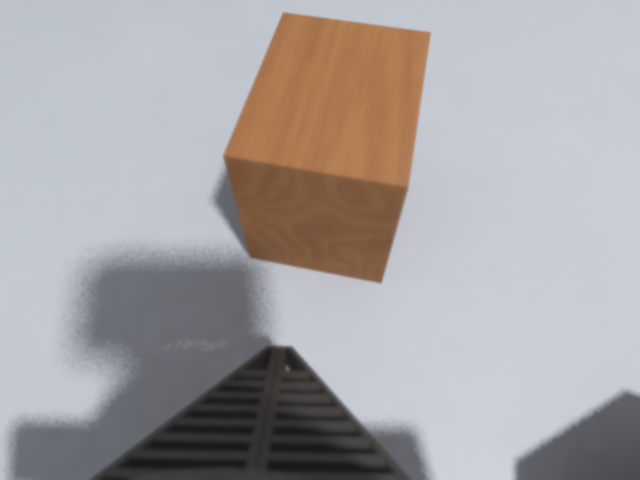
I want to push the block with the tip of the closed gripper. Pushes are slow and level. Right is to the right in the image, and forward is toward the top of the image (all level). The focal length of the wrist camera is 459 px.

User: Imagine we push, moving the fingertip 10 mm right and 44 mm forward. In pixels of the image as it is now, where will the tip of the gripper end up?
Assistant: (321, 207)

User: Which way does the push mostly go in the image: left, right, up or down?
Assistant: up

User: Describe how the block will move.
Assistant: It slides along with almost no turn.

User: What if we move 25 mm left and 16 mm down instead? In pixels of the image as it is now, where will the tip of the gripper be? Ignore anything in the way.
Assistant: (191, 371)

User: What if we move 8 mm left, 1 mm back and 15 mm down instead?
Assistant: (255, 373)
